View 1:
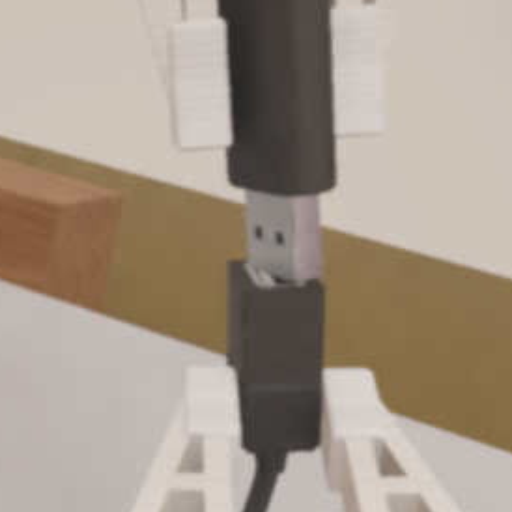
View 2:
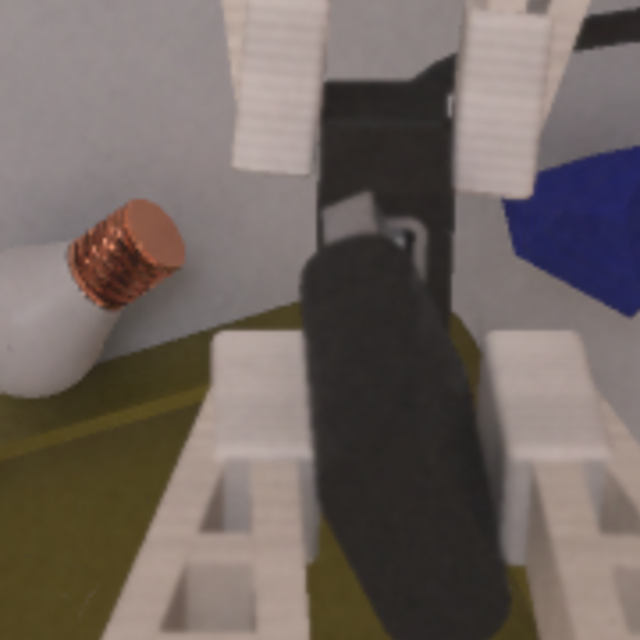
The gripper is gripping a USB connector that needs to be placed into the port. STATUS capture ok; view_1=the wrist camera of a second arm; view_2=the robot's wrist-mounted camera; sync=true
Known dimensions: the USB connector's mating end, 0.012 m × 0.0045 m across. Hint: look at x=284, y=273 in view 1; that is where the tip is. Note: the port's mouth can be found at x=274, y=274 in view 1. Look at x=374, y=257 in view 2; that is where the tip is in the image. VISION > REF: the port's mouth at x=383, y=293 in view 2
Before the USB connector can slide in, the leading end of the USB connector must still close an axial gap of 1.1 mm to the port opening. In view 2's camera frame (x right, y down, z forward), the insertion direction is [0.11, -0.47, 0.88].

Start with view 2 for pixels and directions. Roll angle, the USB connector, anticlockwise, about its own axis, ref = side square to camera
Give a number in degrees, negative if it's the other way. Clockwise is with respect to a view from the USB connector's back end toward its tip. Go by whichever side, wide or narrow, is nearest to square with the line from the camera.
15.9
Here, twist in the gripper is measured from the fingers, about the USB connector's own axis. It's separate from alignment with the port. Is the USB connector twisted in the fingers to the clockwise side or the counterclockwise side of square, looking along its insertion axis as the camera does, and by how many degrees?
the counterclockwise side, 24.8 degrees
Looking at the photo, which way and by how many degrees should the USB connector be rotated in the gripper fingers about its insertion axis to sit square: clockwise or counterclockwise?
clockwise, 24.8°
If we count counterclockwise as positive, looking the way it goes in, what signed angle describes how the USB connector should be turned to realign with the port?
-24.0°
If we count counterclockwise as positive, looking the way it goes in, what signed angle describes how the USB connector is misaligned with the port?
24.0°
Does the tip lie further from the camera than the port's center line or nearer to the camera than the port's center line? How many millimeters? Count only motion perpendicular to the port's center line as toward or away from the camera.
4.1 mm nearer
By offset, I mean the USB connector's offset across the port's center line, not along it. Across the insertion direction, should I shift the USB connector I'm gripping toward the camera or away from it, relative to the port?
I should shift it away from the camera.
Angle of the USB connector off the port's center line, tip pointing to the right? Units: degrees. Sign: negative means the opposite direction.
-3.8
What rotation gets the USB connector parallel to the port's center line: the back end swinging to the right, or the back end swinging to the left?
Left
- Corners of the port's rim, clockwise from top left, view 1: x=250, y=264, x=284, y=263, x=299, y=284, x=263, y=285
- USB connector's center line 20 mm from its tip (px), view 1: x=277, y=128
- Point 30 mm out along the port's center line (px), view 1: x=277, y=57
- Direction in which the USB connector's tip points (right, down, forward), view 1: [0.08, 0.96, 0.27]
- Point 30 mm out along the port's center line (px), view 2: x=385, y=498
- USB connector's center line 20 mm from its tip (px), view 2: x=392, y=387
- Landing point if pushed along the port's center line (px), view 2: x=374, y=250
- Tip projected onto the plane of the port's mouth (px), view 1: x=284, y=280
